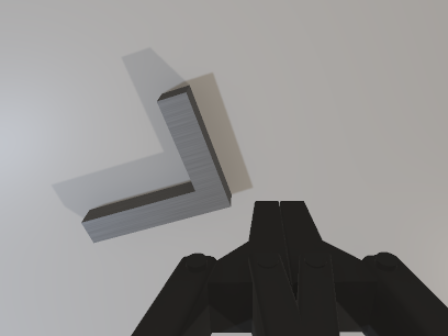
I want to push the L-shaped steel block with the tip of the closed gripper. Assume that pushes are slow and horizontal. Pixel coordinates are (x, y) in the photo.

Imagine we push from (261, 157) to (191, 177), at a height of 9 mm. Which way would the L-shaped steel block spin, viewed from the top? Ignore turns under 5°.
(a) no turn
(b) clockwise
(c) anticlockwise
a

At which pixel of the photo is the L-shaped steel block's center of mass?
(170, 183)
